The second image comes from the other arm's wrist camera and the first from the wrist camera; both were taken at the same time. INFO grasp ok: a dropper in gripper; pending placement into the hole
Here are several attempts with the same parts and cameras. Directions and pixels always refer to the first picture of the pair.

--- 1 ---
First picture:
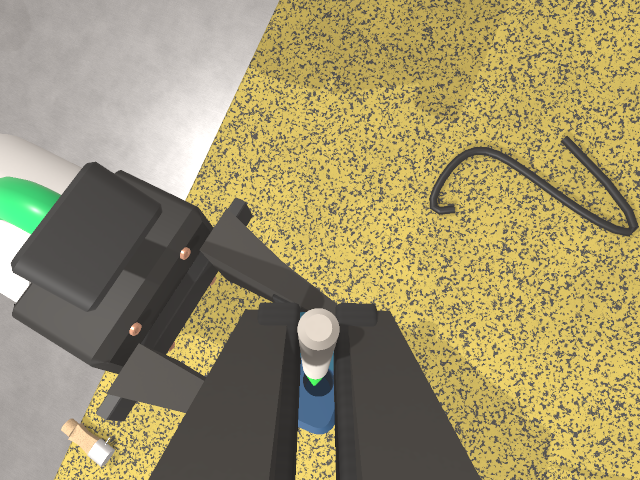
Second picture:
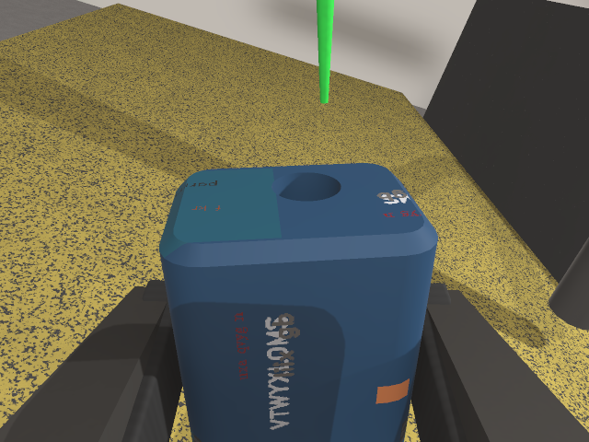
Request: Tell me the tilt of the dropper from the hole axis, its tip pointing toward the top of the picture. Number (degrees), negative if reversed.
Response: -1
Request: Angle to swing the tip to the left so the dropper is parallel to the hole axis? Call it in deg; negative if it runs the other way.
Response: 0
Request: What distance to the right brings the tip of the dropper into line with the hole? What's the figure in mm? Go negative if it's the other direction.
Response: 1.4
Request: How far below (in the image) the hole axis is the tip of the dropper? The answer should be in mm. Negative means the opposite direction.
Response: 1.9
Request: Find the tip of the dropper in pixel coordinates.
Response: (314, 383)
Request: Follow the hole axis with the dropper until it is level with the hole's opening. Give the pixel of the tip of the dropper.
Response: (314, 386)
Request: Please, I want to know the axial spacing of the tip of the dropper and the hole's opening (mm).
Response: 12.7

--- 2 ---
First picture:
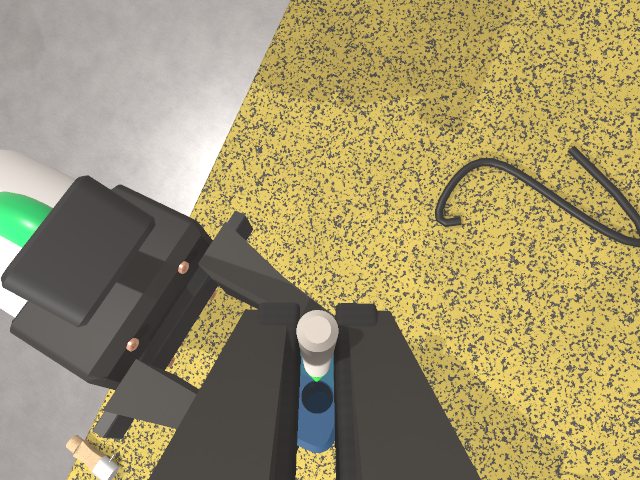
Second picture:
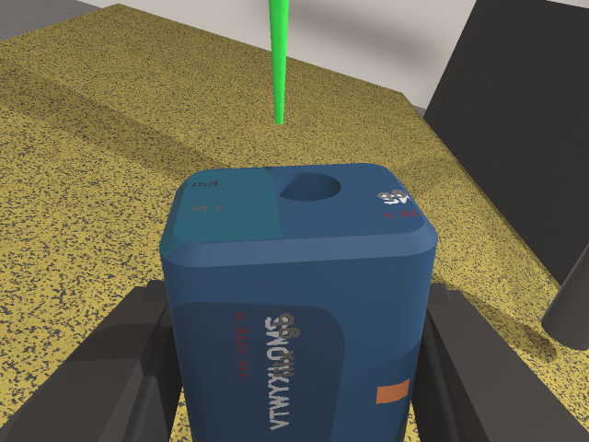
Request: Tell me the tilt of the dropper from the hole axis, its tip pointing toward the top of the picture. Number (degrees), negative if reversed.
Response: 2
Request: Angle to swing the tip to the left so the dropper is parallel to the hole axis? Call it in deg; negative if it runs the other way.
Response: -1
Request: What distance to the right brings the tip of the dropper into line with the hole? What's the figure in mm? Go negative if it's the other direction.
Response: 0.0
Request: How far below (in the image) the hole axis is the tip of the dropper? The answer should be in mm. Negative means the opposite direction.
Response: -4.3
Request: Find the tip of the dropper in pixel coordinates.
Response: (316, 379)
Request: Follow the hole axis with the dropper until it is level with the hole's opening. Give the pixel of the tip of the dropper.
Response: (317, 383)
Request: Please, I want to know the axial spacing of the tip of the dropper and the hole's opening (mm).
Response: 10.3

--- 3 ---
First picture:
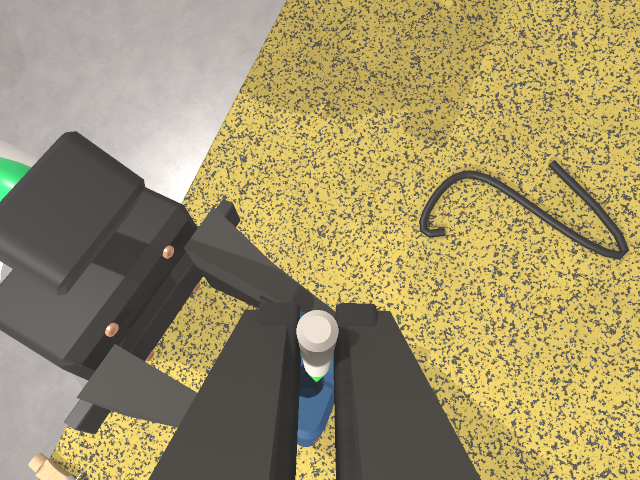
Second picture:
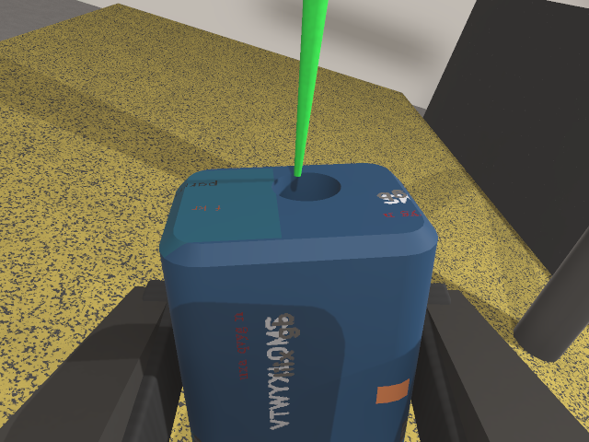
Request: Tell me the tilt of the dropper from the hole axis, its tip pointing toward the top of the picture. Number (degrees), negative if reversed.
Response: 6
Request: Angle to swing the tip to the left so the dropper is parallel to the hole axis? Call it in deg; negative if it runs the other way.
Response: 2
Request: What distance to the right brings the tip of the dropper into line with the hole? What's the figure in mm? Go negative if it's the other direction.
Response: -2.8
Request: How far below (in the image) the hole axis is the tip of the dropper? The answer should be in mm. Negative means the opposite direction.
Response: 0.0
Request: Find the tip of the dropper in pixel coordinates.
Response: (316, 379)
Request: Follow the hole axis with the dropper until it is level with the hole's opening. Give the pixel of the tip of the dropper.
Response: (316, 380)
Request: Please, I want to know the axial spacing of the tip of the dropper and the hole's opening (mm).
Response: 0.7

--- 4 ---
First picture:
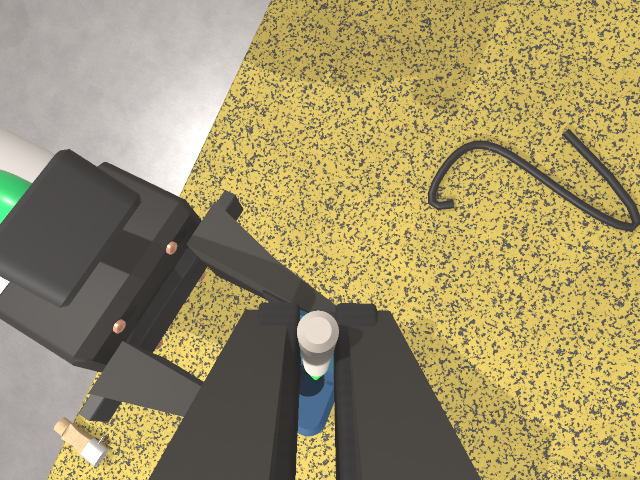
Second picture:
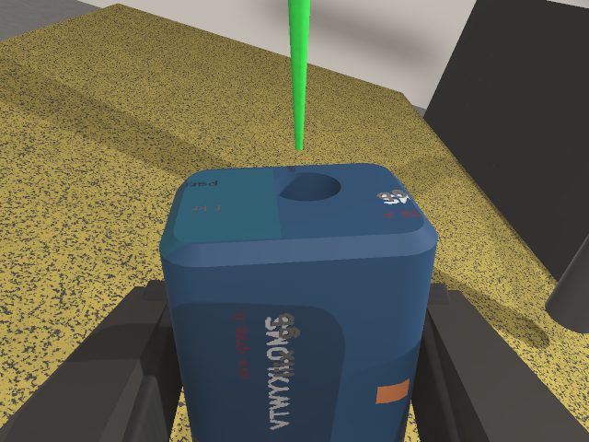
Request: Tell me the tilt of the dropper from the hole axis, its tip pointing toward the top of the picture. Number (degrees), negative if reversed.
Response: 0
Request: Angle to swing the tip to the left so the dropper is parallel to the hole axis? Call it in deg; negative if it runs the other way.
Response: 0
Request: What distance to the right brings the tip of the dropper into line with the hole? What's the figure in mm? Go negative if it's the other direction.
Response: -2.4
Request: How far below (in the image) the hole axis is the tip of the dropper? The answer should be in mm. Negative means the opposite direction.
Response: 0.0
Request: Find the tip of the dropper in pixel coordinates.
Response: (315, 378)
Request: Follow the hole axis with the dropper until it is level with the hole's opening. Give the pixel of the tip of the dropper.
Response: (315, 379)
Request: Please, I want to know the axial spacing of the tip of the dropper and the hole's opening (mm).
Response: 5.2

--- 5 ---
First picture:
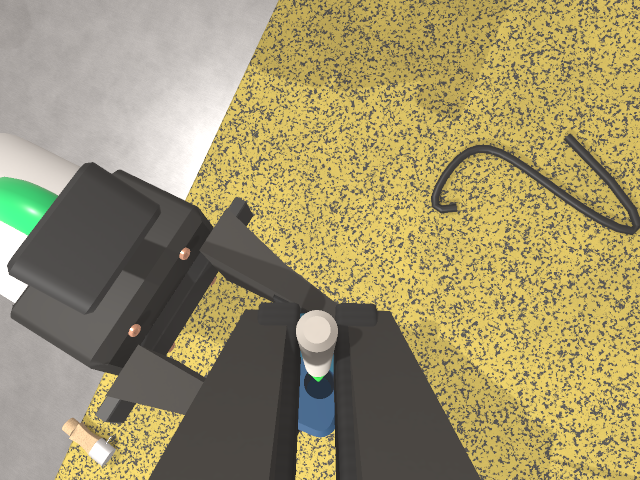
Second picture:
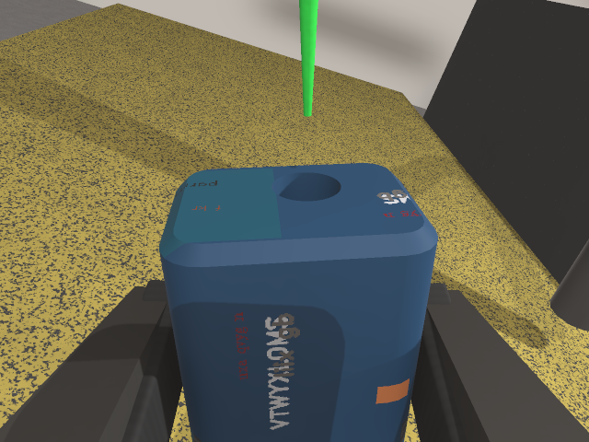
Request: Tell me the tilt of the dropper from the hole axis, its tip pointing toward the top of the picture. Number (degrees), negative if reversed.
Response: 0
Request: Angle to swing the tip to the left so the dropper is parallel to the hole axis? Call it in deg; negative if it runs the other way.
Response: 0
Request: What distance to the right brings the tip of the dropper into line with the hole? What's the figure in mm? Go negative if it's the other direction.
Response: 0.5
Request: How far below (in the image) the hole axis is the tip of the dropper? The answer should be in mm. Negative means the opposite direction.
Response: -0.2
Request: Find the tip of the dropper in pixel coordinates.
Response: (318, 379)
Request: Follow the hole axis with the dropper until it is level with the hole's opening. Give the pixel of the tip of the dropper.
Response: (318, 381)
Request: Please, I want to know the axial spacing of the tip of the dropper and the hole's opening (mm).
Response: 11.0

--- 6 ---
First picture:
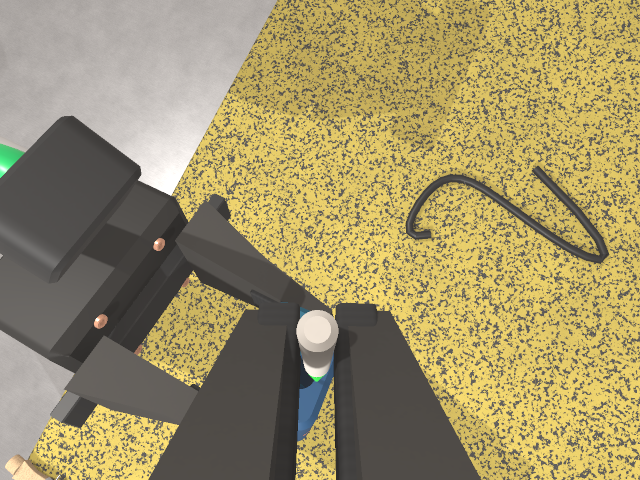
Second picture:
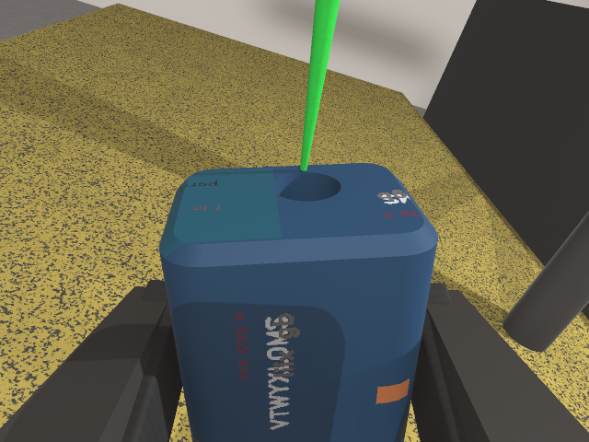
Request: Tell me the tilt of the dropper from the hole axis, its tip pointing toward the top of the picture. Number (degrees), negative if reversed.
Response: 6
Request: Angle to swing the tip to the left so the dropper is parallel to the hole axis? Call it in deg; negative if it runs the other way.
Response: 4
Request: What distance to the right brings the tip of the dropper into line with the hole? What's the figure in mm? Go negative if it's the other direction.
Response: -5.4
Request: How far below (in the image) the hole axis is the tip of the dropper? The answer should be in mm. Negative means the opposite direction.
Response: 2.4
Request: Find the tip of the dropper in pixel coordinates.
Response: (316, 379)
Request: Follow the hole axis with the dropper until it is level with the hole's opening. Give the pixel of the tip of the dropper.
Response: (316, 380)
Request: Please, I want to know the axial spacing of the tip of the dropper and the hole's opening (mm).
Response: 0.2
